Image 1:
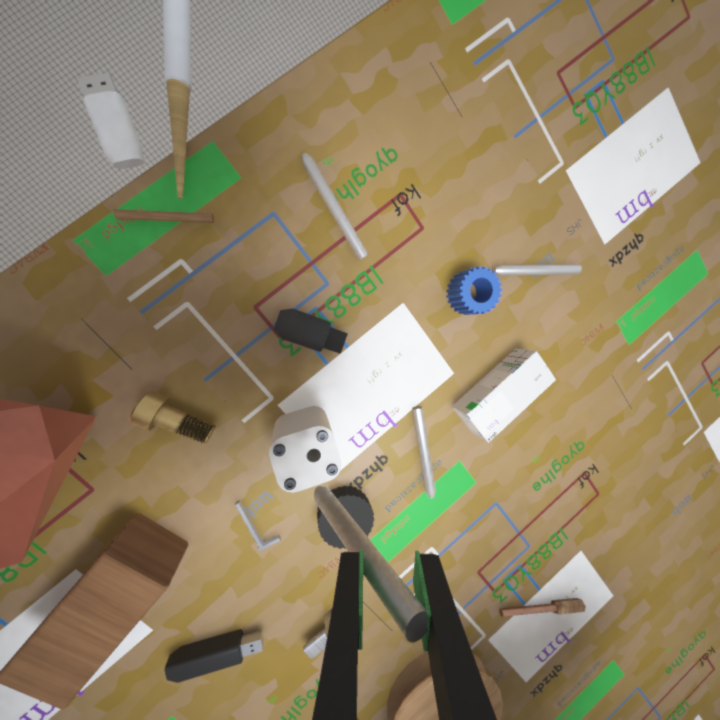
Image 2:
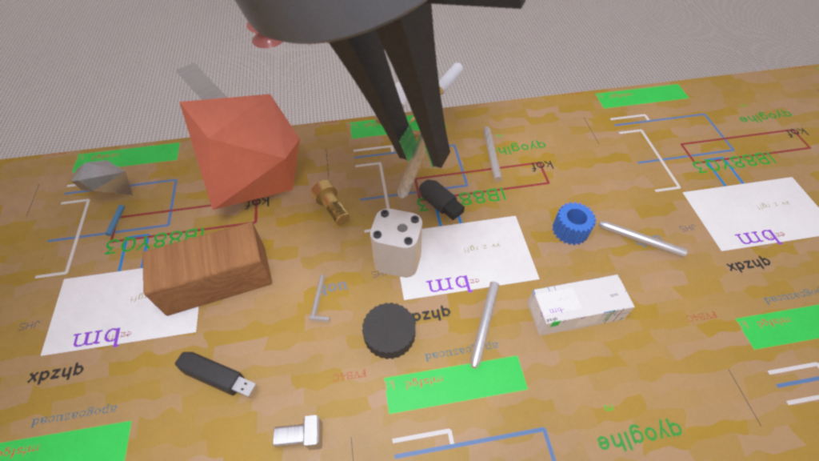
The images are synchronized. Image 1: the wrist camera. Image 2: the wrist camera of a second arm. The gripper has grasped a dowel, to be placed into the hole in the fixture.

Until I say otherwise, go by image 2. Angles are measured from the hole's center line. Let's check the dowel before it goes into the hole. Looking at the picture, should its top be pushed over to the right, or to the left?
Left

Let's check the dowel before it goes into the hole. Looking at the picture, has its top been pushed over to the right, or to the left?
Right

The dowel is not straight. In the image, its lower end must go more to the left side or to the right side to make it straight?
right

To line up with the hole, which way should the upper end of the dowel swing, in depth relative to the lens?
Away from the lens
